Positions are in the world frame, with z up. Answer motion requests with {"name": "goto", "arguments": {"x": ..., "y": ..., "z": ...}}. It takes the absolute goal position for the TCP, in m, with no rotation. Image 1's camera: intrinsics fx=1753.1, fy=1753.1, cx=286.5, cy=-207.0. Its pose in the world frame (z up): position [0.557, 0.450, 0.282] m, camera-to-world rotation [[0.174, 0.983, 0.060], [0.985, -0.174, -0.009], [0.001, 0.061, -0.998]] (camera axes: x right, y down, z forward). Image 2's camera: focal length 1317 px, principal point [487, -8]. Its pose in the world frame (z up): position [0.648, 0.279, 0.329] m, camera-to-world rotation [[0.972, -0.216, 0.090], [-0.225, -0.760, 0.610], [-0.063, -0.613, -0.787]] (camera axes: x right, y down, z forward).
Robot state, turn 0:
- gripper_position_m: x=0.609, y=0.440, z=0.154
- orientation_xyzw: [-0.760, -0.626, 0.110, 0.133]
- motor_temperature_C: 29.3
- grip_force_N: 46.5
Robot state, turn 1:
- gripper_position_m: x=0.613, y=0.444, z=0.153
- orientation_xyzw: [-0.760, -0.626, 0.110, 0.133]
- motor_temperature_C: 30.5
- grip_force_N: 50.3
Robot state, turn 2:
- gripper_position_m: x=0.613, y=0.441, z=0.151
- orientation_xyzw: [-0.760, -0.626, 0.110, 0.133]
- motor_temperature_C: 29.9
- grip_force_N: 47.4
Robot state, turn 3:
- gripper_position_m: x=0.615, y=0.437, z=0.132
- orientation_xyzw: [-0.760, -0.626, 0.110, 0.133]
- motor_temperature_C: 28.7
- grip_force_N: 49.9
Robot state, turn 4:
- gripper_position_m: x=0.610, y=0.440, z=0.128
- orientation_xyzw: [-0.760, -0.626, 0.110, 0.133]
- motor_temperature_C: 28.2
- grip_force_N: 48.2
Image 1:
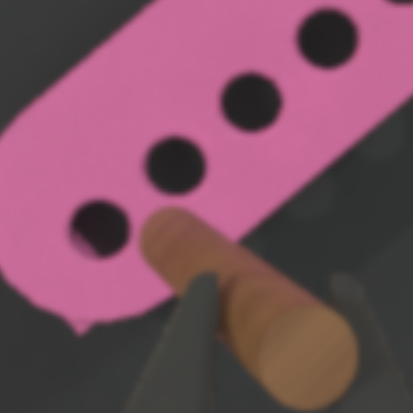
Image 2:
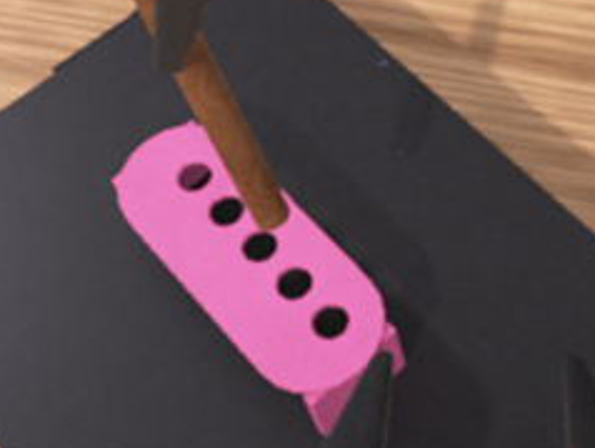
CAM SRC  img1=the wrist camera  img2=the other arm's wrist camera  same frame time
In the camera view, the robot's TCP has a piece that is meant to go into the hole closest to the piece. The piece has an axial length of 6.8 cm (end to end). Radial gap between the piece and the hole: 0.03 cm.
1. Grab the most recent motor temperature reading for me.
28.2 C

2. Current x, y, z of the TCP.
x=0.610, y=0.440, z=0.128

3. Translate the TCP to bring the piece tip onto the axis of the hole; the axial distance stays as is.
{"name": "goto", "arguments": {"x": 0.609, "y": 0.439, "z": 0.128}}

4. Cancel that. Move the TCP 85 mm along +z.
{"name": "goto", "arguments": {"x": 0.610, "y": 0.440, "z": 0.213}}
